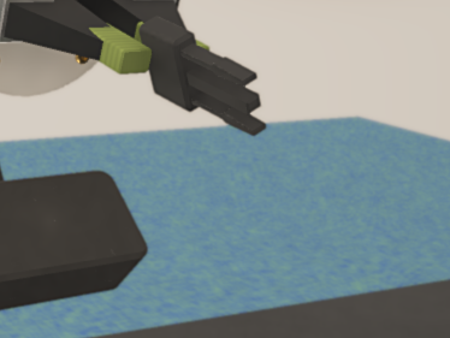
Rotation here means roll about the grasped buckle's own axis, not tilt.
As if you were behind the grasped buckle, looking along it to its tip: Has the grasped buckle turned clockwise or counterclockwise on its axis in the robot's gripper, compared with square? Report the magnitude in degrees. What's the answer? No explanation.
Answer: Clockwise, 26.8°

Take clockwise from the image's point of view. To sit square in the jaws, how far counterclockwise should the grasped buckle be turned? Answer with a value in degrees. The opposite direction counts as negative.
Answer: -26.8

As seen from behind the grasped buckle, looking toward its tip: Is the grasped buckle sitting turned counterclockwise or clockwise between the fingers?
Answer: Clockwise

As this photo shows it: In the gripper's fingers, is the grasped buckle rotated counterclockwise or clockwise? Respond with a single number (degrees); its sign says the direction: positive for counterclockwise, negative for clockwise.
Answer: 26.8
